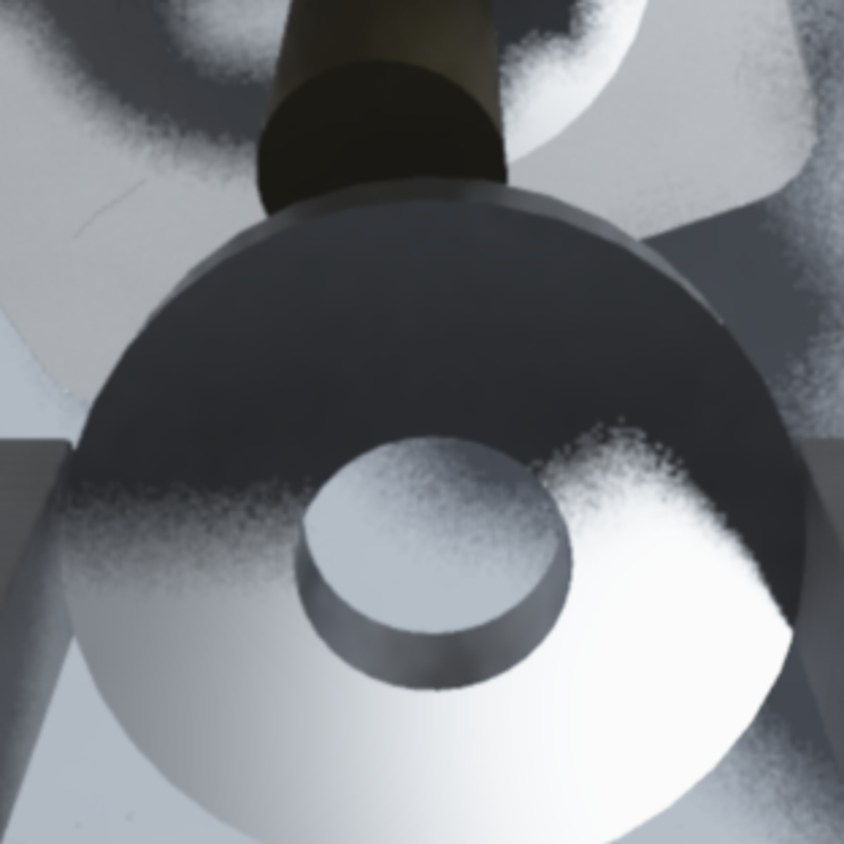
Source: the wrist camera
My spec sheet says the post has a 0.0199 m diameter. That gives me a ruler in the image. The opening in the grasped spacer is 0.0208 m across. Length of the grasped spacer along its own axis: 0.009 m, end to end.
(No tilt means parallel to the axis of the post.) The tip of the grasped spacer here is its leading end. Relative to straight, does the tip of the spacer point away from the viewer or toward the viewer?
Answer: away
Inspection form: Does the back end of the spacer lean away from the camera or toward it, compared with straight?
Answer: The back end leans 18° toward the camera.
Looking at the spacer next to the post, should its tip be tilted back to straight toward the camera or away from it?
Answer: Its tip should be tilted back toward the camera.
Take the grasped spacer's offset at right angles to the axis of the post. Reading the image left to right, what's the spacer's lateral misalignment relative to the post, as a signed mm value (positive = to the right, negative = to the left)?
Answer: +5 mm
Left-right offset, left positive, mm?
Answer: -5 mm
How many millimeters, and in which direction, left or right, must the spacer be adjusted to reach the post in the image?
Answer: 5 mm, left
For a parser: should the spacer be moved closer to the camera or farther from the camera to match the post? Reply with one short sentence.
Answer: It should be moved closer to the camera.
